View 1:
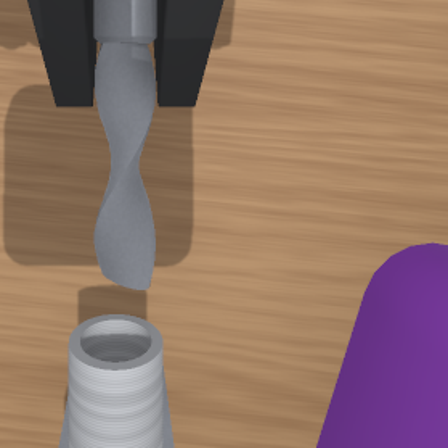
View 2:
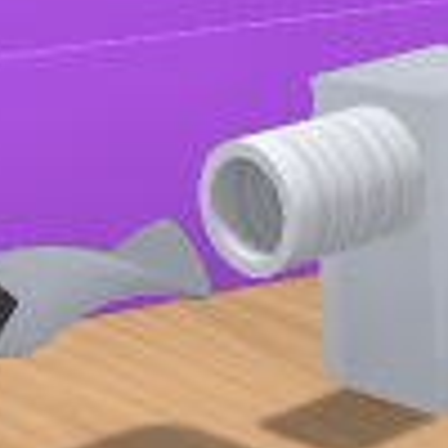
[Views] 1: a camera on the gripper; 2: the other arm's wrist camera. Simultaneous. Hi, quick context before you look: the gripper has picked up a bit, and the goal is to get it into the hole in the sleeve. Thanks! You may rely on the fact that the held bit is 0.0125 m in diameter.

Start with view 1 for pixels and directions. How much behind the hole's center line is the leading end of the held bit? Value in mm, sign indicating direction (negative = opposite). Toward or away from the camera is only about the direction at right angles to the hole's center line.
4.6
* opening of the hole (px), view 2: [246, 209]
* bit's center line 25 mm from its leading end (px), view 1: [124, 153]
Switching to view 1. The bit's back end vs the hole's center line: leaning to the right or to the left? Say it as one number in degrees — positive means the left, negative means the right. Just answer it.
0
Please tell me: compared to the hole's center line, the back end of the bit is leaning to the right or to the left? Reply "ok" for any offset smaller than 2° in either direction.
ok
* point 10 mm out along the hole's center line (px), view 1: [115, 285]
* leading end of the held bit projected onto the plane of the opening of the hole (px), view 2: [239, 241]
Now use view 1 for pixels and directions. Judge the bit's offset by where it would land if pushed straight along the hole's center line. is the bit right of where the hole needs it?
yes
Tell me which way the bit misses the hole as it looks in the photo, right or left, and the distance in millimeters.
Right, 1.7 millimeters
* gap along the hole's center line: 9.5 mm
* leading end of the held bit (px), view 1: [124, 277]
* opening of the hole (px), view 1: [115, 339]
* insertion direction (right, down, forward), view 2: [0.69, -0.21, 0.69]
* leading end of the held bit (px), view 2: [183, 259]
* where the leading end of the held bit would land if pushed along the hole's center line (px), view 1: [124, 325]
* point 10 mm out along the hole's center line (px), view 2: [187, 227]
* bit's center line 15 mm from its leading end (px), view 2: [89, 284]
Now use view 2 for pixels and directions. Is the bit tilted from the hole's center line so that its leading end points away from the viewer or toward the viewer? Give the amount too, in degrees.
away, 1°
